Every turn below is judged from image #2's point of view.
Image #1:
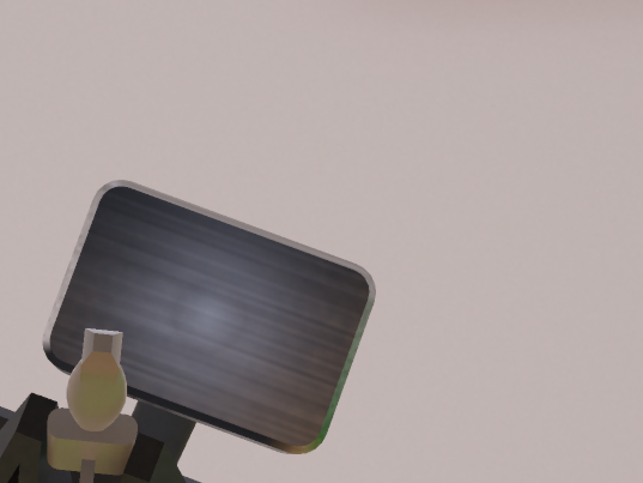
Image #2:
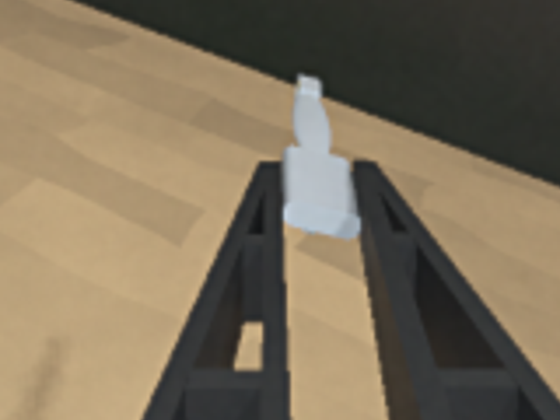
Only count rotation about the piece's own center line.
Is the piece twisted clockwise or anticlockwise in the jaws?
Clockwise
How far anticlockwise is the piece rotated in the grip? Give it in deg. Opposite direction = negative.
-15
